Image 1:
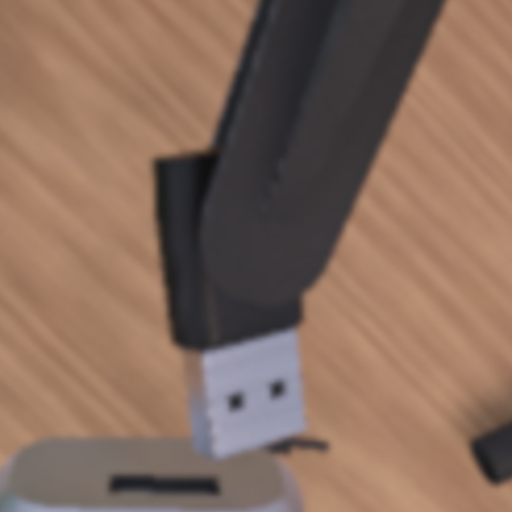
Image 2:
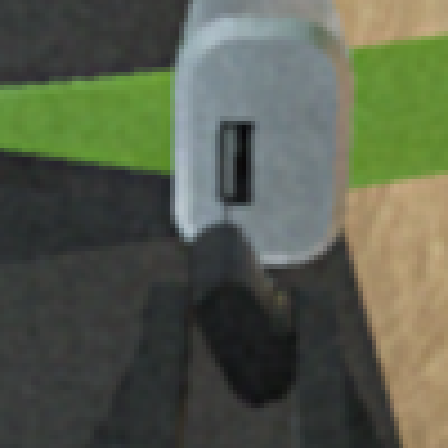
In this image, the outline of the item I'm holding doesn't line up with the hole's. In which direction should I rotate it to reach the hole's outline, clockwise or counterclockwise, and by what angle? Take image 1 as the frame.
Clockwise, 29°.

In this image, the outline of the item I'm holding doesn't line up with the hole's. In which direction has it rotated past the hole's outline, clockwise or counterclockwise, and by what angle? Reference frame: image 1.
Counterclockwise, 29°.

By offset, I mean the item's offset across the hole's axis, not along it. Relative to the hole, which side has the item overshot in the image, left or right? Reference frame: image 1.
Right

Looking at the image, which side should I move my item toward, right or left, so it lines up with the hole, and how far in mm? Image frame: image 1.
Left, 9.3 mm

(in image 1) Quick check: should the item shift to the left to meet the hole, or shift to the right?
It should shift to the left.

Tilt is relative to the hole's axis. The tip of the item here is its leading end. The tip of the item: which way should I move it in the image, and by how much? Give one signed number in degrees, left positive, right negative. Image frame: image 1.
9°

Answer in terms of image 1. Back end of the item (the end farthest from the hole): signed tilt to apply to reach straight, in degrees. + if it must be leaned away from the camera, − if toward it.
-4°

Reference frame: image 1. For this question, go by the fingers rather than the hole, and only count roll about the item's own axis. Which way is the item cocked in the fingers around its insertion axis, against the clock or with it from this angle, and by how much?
Against the clock, 30°
